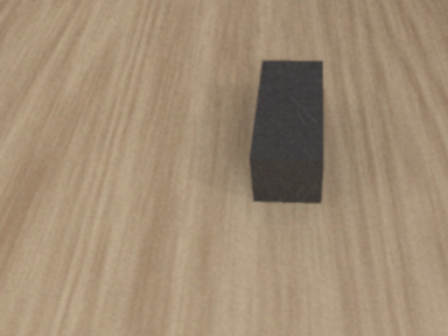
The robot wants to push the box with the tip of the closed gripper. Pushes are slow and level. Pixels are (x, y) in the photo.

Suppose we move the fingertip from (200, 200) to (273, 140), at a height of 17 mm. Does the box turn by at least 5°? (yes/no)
yes
